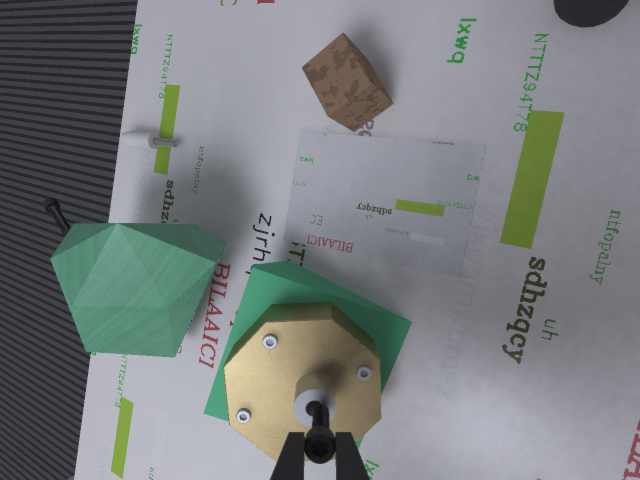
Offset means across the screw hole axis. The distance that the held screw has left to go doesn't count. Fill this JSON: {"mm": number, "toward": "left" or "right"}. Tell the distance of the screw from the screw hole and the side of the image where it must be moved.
{"mm": 2, "toward": "left"}
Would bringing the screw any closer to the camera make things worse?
No
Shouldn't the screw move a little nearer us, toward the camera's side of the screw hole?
Yes
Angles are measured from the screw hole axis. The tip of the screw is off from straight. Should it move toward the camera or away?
toward
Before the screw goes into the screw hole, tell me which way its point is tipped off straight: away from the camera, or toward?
Away
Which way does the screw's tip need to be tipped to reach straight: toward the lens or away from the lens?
Toward the lens, by 14.2°.
